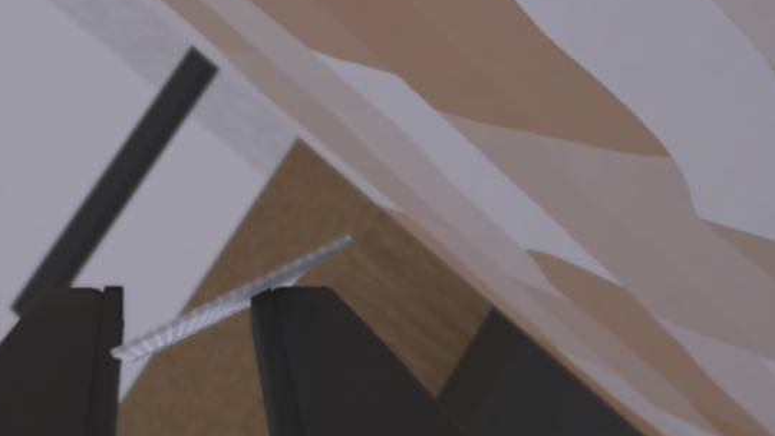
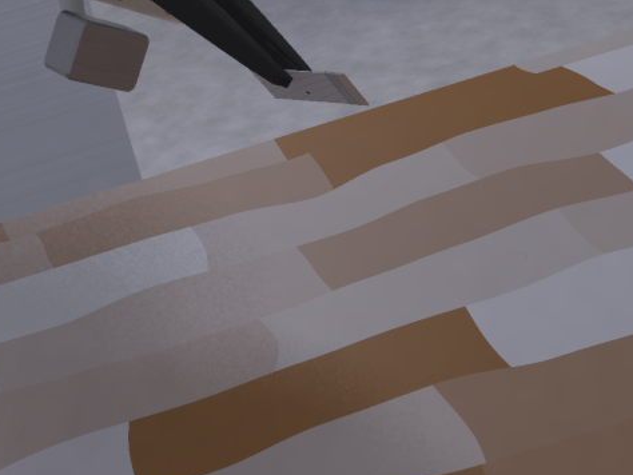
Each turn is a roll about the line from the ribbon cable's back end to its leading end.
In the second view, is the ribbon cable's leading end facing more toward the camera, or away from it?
toward

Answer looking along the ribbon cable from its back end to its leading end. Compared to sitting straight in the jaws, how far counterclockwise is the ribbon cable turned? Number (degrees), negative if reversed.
25

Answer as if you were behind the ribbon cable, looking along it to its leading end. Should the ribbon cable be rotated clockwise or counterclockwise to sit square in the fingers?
clockwise

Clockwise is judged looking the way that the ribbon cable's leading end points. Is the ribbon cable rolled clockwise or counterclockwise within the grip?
counterclockwise

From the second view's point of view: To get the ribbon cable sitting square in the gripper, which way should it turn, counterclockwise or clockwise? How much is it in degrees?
25° counterclockwise
